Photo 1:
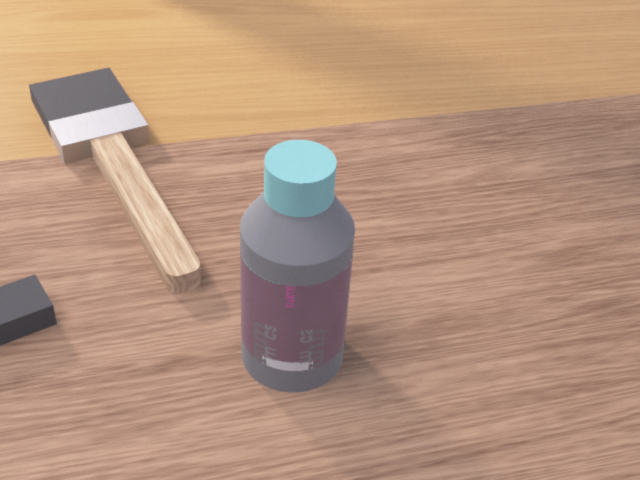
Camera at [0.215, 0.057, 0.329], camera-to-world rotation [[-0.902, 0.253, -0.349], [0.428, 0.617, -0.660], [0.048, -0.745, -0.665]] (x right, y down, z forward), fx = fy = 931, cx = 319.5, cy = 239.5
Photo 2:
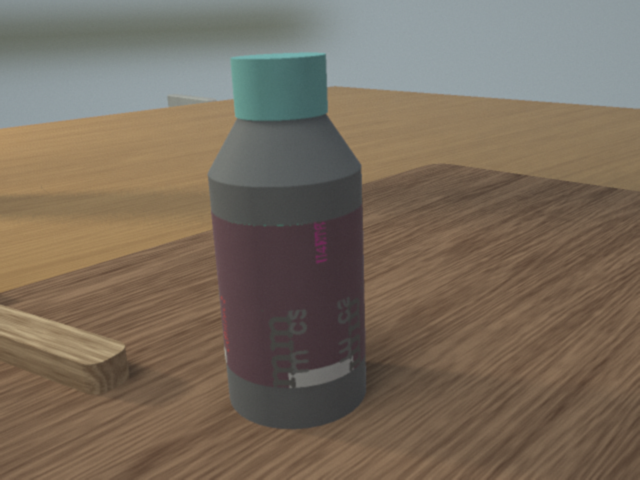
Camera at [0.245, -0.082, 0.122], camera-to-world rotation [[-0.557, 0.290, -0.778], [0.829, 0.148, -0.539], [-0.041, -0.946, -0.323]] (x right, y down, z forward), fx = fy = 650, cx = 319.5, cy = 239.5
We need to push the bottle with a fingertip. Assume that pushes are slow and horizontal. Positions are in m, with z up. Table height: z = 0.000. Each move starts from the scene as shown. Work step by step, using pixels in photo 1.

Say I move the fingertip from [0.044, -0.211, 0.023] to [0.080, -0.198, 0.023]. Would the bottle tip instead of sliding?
Center of mass: [295, 278]
Path: [370, 281] to [313, 322]
The push is 0.023 m up, and the edge of the base is 0.024 m past the center of mass.
Tipping takes table friction over about 1.0, and most tables have less.
Answer: No.

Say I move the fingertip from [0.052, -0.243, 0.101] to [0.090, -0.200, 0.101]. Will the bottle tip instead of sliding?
Center of mass: [295, 278]
Path: [337, 110] to [297, 187]
The push is 0.101 m up, and the edge of the base is 0.024 m past the center of mass.
Tipping takes table friction over about 0.2, and most tables have more.
Answer: Yes

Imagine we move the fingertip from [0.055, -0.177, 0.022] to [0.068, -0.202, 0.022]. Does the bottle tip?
Center of mass: [295, 278]
Path: [384, 337] to [333, 309]
The push is 0.022 m up, and the edge of the base is 0.024 m past the center of mass.
Tipping takes table friction over about 1.1, and most tables have less.
Answer: No.
